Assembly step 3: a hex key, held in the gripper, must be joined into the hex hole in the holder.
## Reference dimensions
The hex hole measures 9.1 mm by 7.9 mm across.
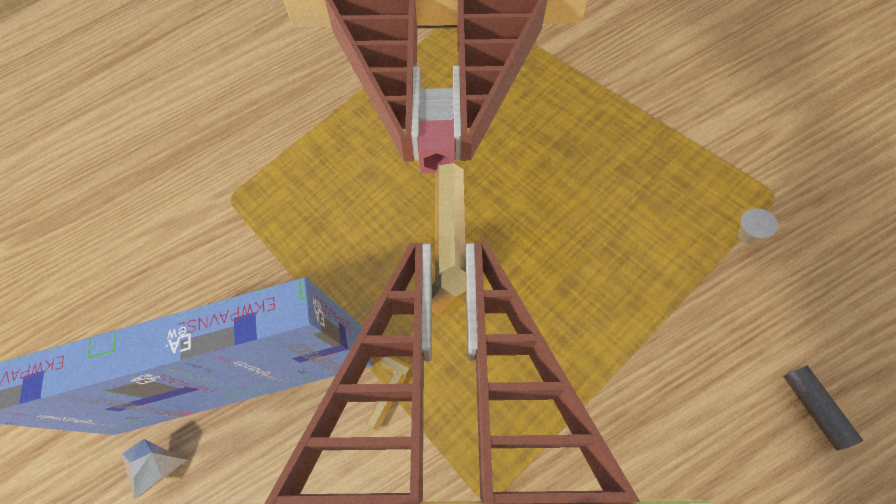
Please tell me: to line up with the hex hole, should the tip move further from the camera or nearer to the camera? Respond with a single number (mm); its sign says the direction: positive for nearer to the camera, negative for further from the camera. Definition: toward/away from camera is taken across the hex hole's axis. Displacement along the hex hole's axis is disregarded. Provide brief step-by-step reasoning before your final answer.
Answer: Tip at (449, 169), hex hole at (436, 162)
Gap along the axis ≈ 5.2 mm
Pushed straight in, it lands at (448, 154)
Its miss has a component of 7.3 px nearer to the camera
Scale that way ≈ 1.99 px/mm
Offset = 7.3 / 1.99 = 3.7 mm
=> -3.7
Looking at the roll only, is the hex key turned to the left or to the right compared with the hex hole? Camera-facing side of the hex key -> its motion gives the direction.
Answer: Right
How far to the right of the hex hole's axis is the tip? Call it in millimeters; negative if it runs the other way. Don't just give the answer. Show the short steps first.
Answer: Tip at (449, 169), hex hole at (436, 162)
Gap along the axis ≈ 5.2 mm
Pushed straight in, it lands at (448, 154)
Its miss has a component of 12.0 px to the right
Scale that way ≈ 3.37 px/mm
Offset = 12.0 / 3.37 = 3.6 mm
=> 3.6
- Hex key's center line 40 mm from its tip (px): (450, 301)
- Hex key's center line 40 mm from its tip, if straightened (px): (450, 301)
